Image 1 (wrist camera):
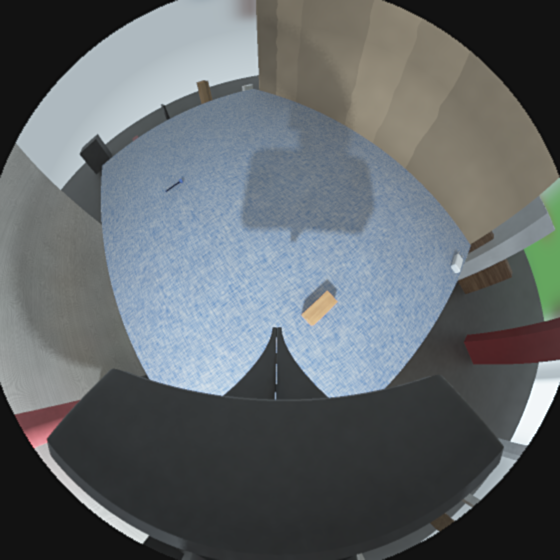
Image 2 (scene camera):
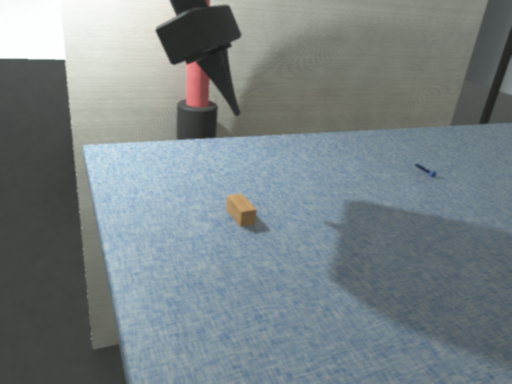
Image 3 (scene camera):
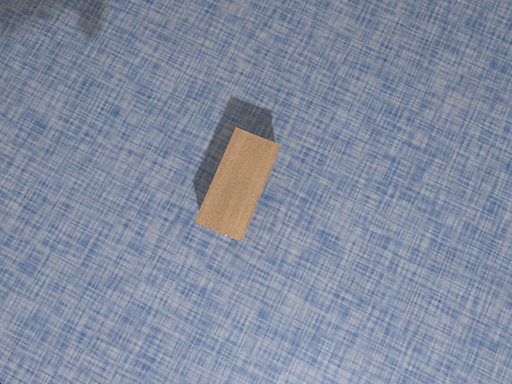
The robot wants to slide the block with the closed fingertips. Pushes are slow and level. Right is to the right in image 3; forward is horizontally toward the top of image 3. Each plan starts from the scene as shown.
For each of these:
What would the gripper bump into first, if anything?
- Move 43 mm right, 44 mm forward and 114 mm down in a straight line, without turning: The block
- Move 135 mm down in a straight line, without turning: The table
